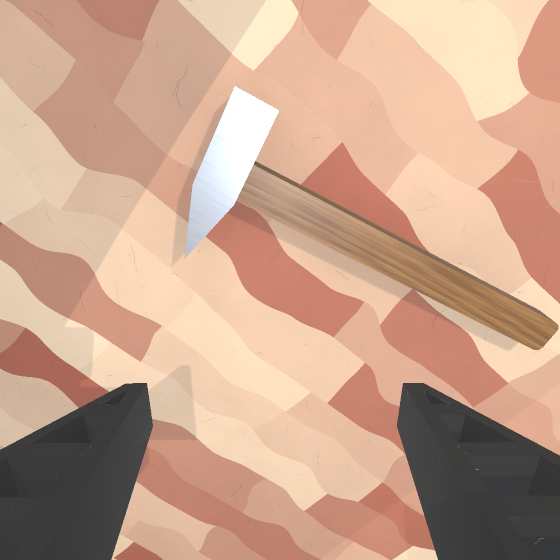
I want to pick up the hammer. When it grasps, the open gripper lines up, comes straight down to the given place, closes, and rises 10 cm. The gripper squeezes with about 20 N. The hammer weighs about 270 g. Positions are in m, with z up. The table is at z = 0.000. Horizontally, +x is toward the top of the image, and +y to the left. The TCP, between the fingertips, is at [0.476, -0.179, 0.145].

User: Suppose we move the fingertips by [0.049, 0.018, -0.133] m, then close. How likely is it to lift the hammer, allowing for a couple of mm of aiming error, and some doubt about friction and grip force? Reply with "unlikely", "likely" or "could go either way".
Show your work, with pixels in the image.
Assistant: Open fingertips: [179, 134] and [296, 135]
Their height above the table: 0.012 m
Way in: clear.
The fingers overlap it by 0.010 m from their tips.
Width at the pads: 0.029 m
Once gripped, the pads press on it head-on.
Weight: about 270 g
Center of mass: [253, 179], 0.021 m horizontally from the middle of where it's gripped
The pads can hold that.
Answer: likely

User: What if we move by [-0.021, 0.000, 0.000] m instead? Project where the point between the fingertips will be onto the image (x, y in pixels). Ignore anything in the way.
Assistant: [275, 474]

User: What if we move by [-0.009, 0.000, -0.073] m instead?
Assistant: [275, 300]

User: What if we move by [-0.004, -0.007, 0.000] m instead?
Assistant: [306, 419]

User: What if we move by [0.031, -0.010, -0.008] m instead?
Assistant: [320, 260]

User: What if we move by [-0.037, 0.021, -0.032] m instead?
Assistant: [212, 432]

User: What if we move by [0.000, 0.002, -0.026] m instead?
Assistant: [268, 343]

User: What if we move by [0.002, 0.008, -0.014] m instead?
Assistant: [245, 362]
